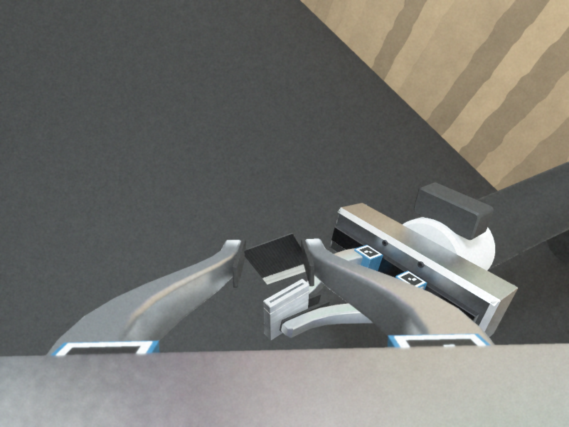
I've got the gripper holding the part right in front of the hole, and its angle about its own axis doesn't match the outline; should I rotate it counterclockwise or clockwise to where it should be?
Rotate it 32.6° counterclockwise.
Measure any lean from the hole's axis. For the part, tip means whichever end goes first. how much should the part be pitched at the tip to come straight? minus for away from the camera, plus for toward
+17.3°
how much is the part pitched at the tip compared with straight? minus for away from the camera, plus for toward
-17.3°
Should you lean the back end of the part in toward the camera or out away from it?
away
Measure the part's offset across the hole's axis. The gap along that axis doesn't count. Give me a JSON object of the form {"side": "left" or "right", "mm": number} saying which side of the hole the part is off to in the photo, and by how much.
{"side": "right", "mm": 3}
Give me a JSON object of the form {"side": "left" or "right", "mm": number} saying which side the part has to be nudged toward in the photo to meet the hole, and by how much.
{"side": "left", "mm": 3}
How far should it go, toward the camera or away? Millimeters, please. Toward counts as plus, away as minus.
-22 mm
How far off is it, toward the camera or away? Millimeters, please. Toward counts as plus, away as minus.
+22 mm
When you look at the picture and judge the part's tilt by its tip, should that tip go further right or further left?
The tip should go further left.
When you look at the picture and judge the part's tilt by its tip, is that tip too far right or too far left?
The tip is too far right.
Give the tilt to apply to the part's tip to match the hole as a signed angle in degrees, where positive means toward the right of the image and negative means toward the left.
-20.3°
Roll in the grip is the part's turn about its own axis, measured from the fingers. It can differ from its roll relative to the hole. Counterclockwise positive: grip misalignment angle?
+7.1°
